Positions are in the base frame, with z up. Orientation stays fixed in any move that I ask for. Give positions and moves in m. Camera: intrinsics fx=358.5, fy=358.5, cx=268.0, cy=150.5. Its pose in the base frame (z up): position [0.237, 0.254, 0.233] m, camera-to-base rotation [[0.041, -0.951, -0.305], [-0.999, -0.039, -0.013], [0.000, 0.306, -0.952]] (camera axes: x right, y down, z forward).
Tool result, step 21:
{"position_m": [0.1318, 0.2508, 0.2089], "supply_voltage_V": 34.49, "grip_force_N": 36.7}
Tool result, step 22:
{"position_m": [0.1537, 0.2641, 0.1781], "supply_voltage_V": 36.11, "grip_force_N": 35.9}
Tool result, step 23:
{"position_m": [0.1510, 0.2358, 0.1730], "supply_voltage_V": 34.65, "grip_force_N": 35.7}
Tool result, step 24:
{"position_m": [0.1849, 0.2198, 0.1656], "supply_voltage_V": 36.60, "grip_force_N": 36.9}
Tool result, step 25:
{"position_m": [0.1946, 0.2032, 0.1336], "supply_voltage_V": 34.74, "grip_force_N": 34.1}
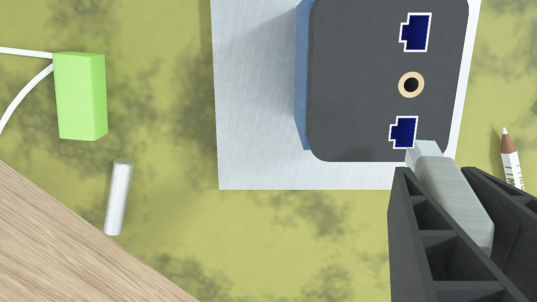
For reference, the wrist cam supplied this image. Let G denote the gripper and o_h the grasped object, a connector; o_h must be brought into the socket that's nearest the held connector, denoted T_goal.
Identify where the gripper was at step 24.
[0.1849, 0.2198, 0.1656]

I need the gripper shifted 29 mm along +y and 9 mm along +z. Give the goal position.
[0.1946, 0.2322, 0.1426]
